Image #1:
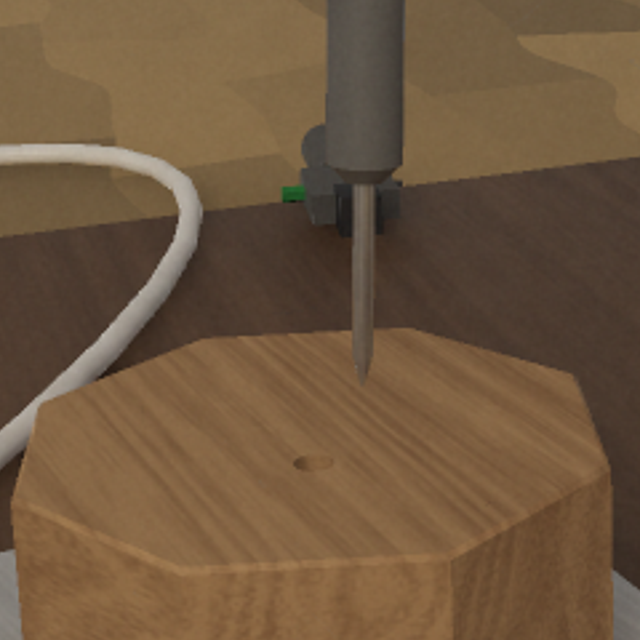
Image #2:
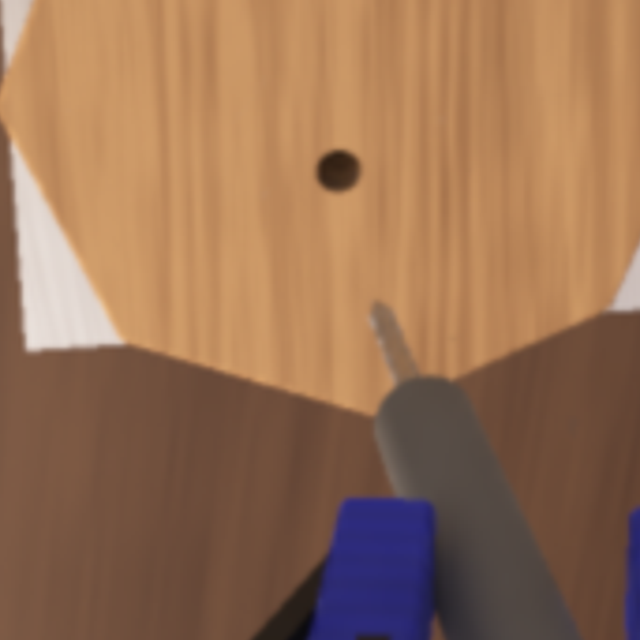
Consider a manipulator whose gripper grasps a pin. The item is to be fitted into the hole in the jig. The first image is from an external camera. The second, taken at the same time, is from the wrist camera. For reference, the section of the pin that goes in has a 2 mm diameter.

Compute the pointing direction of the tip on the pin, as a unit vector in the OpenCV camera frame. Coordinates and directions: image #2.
[-0.23, -0.23, 0.94]
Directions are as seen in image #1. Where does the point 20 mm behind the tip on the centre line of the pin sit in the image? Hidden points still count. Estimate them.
(364, 174)
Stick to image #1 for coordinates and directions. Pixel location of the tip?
(362, 386)
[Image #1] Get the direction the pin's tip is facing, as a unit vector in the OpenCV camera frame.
[-0.01, 0.98, 0.18]
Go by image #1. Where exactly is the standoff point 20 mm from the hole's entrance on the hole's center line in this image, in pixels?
(304, 264)
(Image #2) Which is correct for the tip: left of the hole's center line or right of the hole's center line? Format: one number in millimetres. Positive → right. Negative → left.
0.8
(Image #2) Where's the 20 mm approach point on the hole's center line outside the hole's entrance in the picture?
(358, 268)
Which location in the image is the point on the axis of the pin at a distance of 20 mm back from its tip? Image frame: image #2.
(421, 414)
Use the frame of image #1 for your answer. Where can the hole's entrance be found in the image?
(313, 462)
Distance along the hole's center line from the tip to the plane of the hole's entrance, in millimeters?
10.0 mm
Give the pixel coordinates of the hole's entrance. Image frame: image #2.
(338, 171)
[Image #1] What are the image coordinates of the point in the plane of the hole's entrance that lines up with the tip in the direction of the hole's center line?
(366, 487)
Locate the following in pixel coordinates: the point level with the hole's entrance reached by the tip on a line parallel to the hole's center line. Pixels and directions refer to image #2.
(364, 251)
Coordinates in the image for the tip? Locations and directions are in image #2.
(375, 300)
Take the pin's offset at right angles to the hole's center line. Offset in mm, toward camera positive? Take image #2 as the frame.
-7.7 mm
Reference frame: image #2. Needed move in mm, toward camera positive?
7.7 mm
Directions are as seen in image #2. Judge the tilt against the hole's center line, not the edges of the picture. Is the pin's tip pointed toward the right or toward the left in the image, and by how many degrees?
Toward the left, 4°
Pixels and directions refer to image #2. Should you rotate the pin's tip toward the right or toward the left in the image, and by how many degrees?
Toward the right, 4°
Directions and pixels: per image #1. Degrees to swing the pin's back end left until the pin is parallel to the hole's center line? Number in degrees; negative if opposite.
3
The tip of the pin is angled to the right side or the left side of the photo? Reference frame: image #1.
It is angled to the left side.
